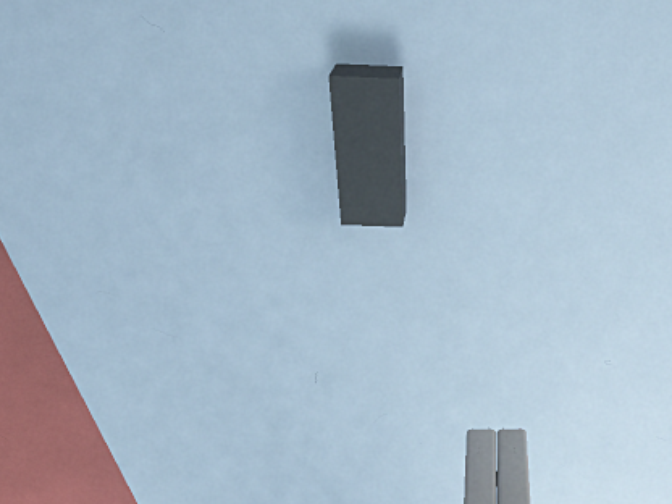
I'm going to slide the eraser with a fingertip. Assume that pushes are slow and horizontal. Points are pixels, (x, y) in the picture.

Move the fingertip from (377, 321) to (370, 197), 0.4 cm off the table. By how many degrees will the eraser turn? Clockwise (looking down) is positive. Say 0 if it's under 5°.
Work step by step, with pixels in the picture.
In the picture, it goes mostly up.
The center of mass is at (370, 148).
The push's line passes through the center of mass.
Pushing up, through the center of mass, slides it with almost no turn.
Answer: 0
